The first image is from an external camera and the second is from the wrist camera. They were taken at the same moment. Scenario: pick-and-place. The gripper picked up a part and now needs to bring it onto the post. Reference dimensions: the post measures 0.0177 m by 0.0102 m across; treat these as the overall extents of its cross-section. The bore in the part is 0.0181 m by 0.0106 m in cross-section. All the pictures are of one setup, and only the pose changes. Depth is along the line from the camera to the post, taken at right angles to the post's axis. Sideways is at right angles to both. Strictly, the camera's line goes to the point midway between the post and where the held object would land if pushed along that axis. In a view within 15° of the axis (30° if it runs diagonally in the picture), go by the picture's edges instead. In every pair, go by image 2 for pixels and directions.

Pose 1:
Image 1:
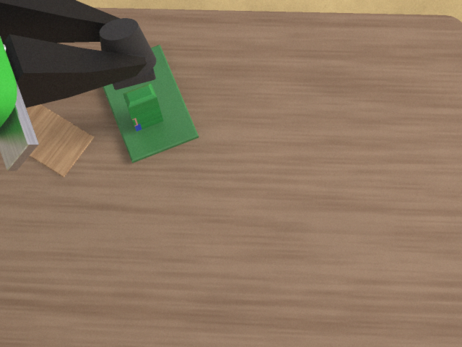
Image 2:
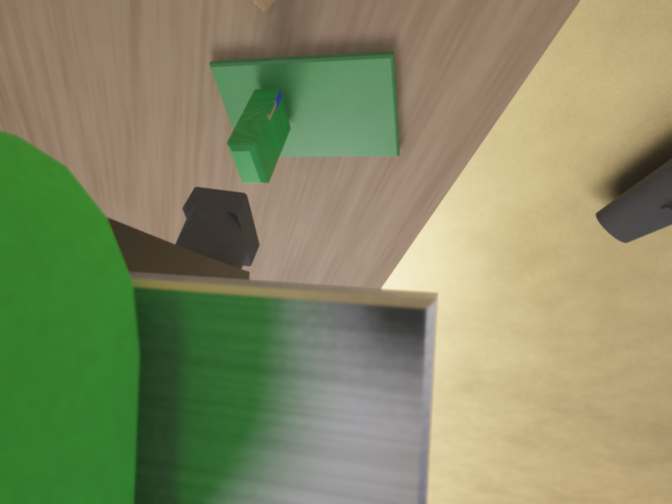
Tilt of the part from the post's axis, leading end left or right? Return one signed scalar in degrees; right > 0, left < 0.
2
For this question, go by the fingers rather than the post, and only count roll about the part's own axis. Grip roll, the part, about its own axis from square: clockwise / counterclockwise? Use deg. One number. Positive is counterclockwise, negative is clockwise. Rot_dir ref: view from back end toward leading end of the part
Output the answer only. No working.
-6
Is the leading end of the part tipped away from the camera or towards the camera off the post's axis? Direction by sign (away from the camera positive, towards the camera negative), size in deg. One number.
-1
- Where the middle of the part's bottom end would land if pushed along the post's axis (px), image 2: [251, 167]

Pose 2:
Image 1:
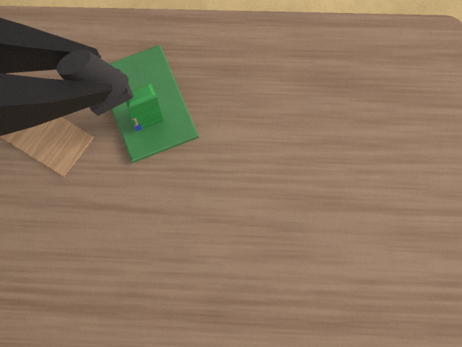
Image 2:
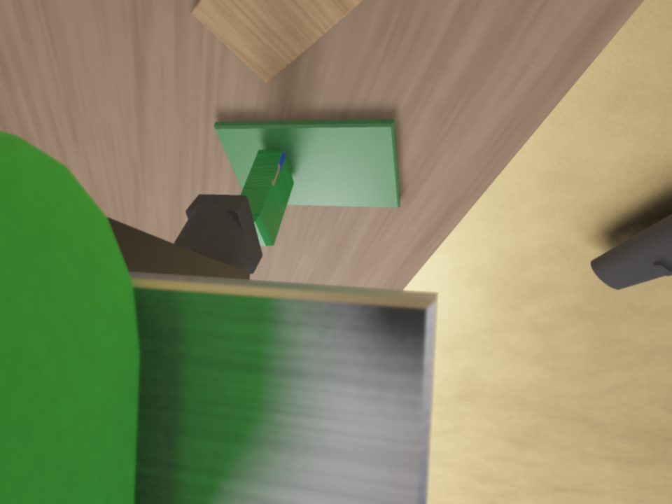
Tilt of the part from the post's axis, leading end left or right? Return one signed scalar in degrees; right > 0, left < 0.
7
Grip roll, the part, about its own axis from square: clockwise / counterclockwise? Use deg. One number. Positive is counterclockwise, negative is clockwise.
0
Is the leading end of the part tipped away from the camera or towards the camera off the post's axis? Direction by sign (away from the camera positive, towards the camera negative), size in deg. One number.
12
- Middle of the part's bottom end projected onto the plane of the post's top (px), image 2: [240, 204]

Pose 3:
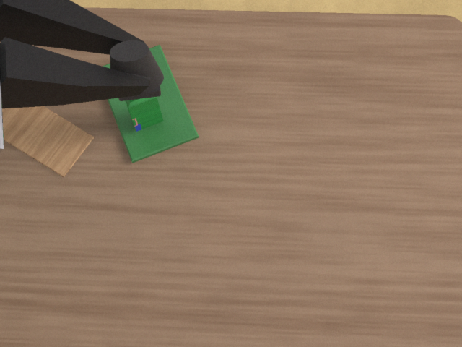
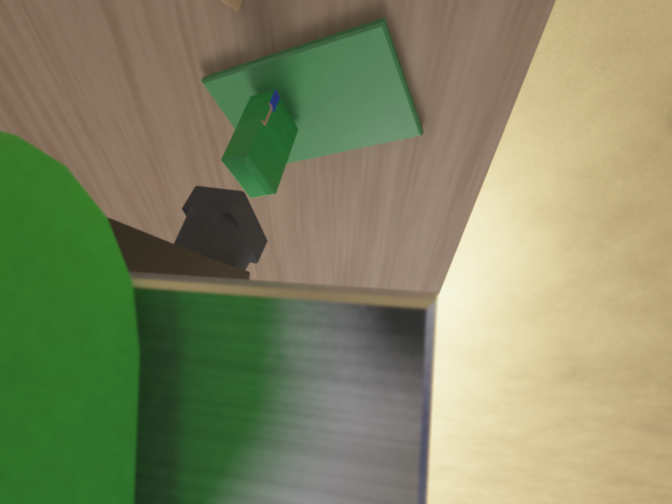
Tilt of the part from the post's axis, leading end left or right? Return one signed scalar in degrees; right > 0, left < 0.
5
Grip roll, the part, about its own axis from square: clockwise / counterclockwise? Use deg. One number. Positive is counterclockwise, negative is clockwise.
0
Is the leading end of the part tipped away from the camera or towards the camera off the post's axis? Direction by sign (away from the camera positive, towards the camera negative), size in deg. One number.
-5
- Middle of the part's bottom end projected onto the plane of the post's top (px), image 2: [245, 184]
